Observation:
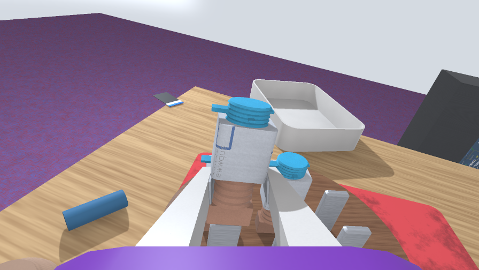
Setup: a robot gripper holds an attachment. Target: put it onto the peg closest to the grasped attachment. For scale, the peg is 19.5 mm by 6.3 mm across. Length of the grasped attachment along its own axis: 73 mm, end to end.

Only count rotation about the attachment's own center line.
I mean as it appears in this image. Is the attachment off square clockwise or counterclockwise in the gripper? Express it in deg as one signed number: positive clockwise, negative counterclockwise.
-6
